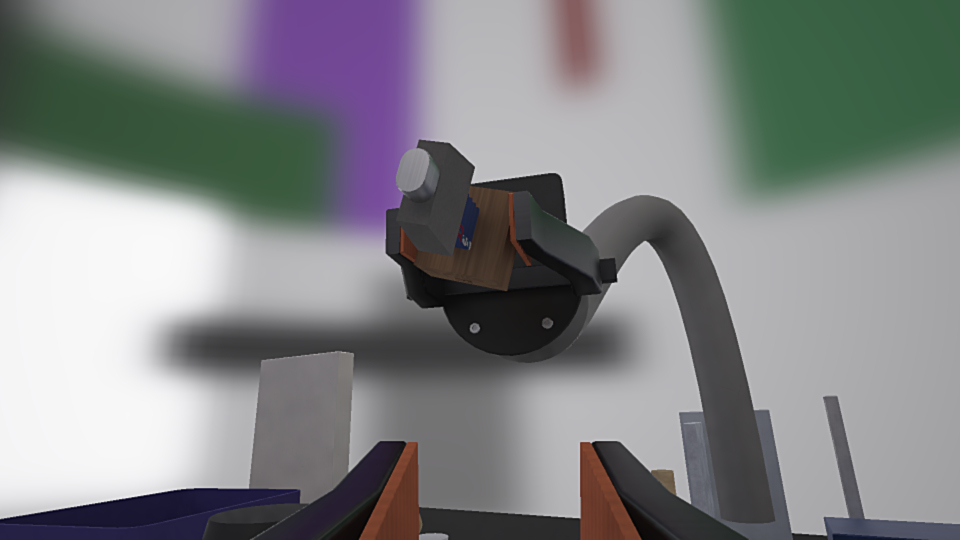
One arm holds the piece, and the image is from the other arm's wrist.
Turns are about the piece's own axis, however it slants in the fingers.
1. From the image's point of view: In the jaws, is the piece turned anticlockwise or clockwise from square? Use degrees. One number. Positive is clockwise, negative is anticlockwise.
+16
